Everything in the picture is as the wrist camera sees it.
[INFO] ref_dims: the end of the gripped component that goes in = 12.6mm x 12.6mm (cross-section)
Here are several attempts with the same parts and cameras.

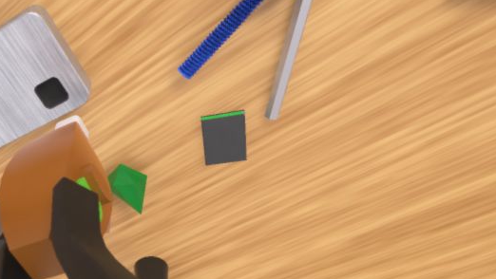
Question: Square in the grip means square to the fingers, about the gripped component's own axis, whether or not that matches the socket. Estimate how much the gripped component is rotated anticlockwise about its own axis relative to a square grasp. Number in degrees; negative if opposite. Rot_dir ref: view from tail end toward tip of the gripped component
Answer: -26
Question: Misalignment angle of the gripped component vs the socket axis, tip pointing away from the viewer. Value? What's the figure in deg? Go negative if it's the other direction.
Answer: 0
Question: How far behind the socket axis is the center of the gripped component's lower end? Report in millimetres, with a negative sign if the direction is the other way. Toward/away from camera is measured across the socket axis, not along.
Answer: 5.7
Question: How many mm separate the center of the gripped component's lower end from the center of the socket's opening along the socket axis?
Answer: 17.7 mm

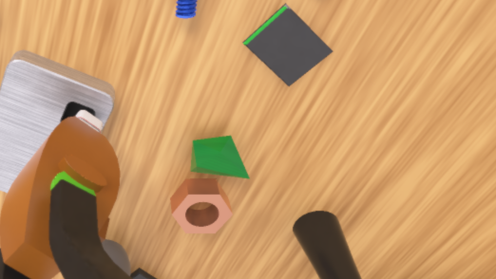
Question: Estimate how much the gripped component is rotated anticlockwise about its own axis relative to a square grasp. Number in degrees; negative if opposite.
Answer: 1
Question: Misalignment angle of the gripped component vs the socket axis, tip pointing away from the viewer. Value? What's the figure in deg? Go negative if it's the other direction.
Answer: -5
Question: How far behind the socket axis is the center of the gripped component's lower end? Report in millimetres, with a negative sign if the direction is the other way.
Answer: 1.1
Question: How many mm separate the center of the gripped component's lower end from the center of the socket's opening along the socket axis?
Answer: 2.6 mm

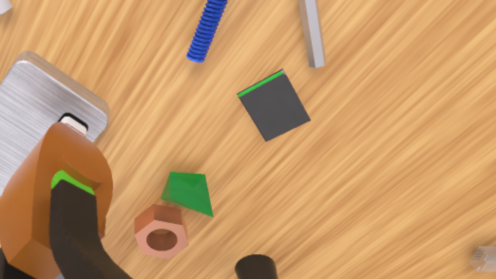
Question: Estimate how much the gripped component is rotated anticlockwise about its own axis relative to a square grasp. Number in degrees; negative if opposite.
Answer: 0
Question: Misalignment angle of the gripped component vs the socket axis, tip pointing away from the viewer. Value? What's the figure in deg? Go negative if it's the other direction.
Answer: 0
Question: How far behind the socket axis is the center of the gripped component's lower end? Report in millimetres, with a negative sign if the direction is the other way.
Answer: 0.0
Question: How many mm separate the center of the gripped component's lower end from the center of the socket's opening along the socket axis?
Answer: 2.1 mm

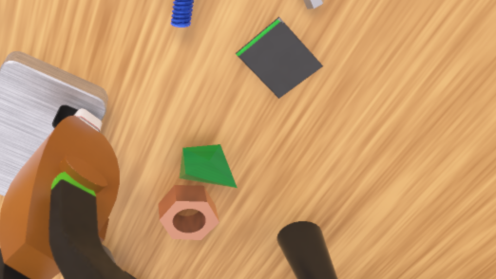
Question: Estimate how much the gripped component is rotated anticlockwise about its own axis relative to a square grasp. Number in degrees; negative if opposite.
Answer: 0
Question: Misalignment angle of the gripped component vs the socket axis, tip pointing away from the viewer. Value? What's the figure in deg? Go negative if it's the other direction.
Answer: -5
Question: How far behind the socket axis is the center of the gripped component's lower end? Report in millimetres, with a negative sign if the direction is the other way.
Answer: -1.4
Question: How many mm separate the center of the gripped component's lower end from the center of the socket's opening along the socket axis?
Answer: 1.6 mm

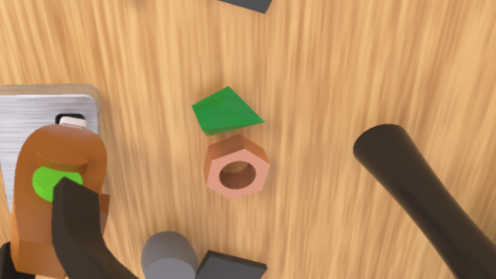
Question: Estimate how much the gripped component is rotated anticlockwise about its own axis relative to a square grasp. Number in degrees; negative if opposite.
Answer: 27
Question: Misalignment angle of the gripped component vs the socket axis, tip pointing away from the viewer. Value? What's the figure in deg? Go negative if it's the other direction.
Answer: 0
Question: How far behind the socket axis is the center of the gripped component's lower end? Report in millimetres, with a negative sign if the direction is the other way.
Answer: -0.5
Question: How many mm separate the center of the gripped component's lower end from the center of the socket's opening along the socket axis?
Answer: 2.6 mm
